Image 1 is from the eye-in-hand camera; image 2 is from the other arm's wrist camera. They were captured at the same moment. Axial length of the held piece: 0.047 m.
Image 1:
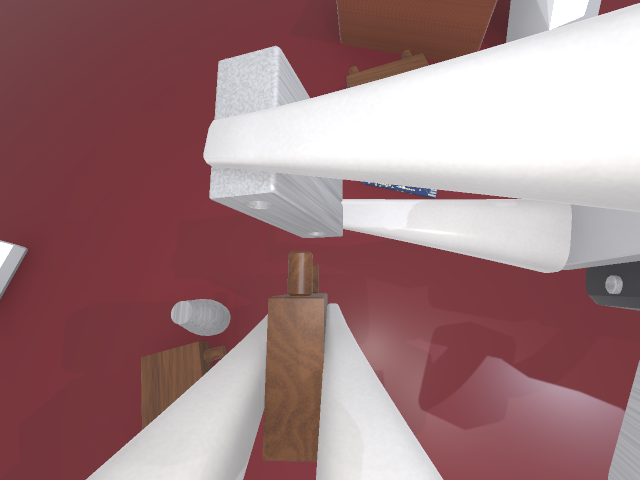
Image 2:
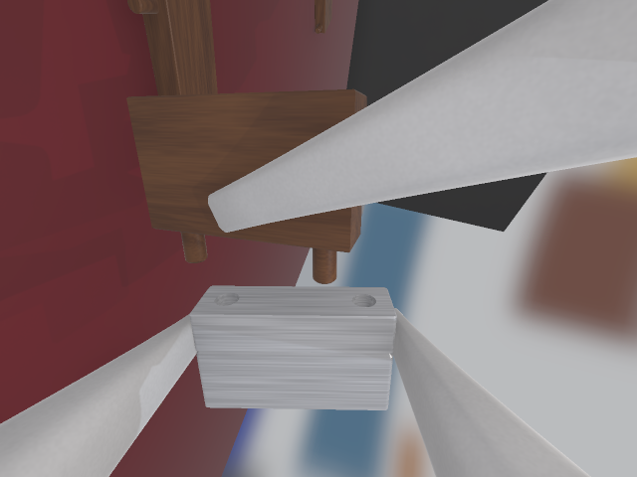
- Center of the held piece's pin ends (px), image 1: [306, 259]
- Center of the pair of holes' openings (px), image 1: [293, 222]
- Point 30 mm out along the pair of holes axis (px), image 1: [291, 321]
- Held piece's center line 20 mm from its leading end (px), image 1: [305, 320]
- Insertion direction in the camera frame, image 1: [0.00, -0.99, 0.17]
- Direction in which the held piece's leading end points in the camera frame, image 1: [0.01, -0.98, 0.17]
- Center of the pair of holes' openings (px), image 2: [295, 299]
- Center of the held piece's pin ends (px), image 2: [256, 269]
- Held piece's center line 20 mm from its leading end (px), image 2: [251, 203]
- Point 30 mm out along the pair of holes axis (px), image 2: [291, 205]
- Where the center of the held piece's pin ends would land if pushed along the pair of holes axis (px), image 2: [259, 299]
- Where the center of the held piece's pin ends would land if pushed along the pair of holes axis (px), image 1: [307, 229]
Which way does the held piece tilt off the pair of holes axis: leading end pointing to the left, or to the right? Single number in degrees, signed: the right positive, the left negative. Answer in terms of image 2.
0
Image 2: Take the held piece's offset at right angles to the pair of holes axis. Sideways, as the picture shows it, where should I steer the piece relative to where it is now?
Further right
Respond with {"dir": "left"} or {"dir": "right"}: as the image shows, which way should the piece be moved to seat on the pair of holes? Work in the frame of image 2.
{"dir": "right"}
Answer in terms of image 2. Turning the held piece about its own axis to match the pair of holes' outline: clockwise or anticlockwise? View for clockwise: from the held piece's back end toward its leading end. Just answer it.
Anticlockwise
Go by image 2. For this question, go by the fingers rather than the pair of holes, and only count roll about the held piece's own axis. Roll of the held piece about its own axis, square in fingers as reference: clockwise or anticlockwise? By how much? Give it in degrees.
1° clockwise
